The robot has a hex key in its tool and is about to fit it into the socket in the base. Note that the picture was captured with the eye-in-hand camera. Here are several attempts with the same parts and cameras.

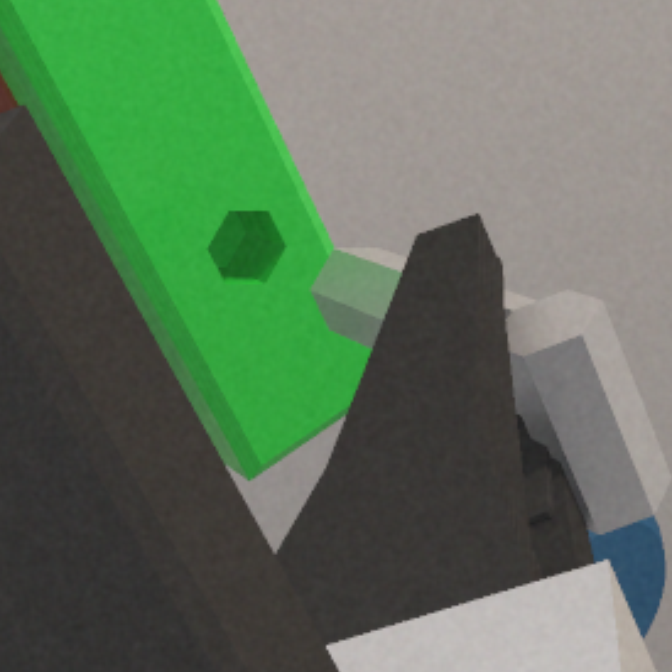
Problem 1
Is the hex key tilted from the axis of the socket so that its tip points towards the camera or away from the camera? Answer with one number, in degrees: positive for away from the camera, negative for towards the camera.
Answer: 0
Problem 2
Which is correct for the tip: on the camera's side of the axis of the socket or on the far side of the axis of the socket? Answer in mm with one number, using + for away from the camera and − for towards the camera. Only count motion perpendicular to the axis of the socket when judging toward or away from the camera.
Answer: 0.0
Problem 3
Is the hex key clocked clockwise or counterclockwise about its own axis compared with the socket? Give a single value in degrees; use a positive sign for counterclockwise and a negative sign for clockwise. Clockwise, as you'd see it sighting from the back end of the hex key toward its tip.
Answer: 0
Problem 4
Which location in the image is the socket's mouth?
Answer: [247, 247]

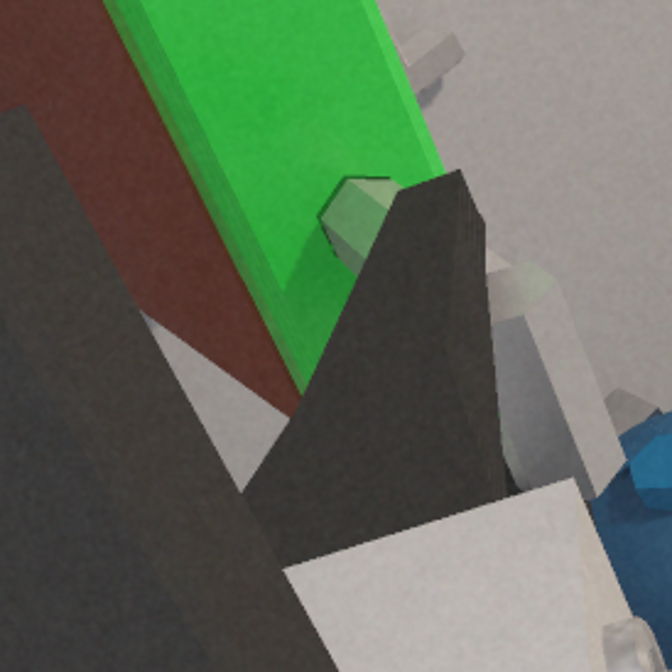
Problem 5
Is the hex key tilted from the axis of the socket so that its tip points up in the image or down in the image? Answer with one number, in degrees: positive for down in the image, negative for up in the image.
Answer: 0
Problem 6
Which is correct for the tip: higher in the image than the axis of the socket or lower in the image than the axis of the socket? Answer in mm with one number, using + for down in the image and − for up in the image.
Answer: 0.0
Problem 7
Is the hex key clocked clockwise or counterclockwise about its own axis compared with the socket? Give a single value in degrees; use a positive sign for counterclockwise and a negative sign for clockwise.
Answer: 0
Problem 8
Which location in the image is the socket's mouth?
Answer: [362, 217]
